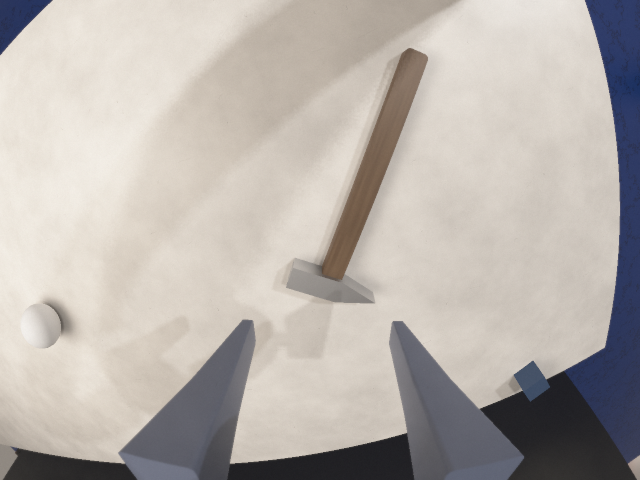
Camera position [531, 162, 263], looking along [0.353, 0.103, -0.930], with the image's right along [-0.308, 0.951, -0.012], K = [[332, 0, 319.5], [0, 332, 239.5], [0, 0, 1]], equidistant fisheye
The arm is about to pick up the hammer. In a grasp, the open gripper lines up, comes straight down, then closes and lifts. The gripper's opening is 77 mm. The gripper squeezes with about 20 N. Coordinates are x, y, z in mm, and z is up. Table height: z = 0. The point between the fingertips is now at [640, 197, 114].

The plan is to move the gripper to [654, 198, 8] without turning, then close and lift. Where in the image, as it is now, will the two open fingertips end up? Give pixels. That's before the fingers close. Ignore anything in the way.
[274, 268] and [363, 269]

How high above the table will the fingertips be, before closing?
8 mm

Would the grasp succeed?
Yes
